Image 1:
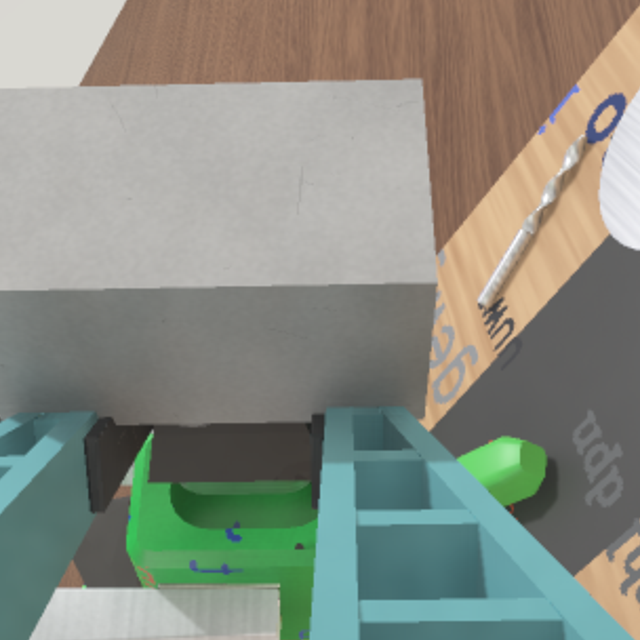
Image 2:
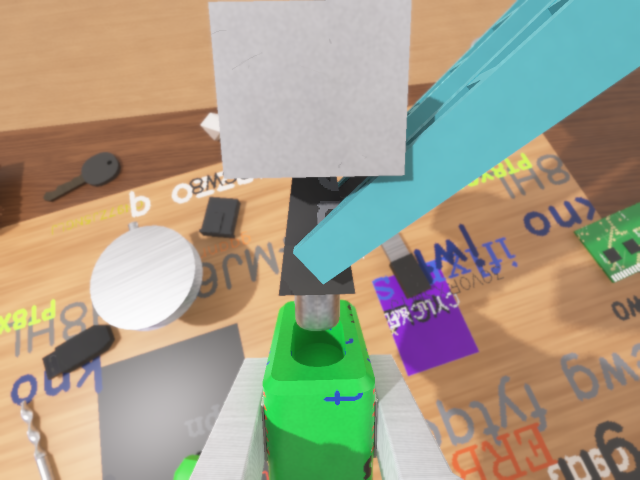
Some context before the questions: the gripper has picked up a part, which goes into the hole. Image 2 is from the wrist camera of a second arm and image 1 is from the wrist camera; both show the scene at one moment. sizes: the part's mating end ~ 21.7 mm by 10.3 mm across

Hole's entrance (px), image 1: [251, 489]
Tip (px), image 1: [246, 464]
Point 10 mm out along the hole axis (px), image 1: [244, 455]
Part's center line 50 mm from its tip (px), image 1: [203, 230]
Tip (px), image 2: [317, 309]
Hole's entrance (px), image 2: [318, 336]
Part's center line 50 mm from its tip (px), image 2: [312, 92]
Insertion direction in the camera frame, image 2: [0.02, 0.97, 0.24]
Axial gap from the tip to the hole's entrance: 7.5 mm
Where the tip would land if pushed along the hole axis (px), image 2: [318, 336]
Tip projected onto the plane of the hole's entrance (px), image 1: [251, 489]
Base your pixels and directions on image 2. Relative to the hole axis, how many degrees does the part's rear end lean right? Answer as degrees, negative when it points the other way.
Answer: 0
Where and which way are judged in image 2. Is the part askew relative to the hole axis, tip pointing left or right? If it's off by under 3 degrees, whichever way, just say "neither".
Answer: neither
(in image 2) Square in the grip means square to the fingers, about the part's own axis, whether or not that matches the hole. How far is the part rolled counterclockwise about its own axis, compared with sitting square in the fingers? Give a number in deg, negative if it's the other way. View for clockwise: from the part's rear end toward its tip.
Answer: 0
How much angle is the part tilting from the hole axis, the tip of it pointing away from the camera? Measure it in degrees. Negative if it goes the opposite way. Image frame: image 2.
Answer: 0
